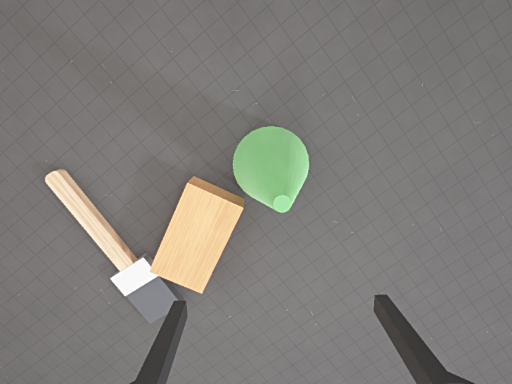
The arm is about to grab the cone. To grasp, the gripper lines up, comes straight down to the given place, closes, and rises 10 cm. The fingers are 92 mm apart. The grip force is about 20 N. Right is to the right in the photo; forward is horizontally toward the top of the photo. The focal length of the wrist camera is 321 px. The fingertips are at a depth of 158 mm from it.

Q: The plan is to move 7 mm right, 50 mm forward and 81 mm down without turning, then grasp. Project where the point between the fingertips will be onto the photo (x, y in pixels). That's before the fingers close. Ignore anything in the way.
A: (282, 174)

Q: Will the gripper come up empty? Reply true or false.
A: true
